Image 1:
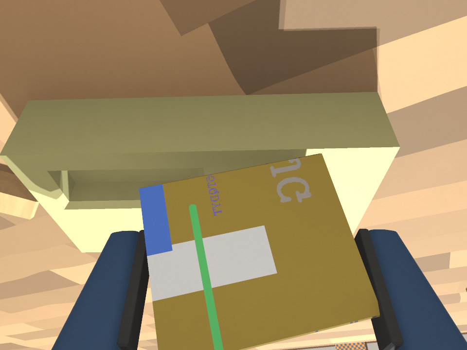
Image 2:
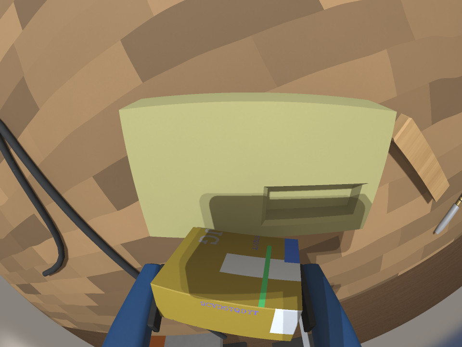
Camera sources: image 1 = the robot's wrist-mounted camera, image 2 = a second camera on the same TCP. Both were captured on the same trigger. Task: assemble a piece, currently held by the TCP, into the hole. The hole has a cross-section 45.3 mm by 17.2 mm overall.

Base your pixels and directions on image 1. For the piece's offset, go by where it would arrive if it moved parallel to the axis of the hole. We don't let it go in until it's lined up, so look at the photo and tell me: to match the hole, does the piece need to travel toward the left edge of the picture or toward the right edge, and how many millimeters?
Toward the left edge, 28.8 mm
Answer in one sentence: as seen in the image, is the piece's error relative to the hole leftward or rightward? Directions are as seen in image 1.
Its error is rightward.
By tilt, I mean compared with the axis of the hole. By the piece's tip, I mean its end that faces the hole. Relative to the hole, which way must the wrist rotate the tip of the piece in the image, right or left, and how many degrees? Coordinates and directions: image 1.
Right, 14 degrees
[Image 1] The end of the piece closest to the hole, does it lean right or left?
It leans left.
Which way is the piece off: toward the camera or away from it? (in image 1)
Toward the camera, 22.3 mm.
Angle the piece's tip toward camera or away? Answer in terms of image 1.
away
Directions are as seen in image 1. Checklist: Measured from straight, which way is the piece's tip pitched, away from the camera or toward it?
The tip is pitched 10° toward the camera.
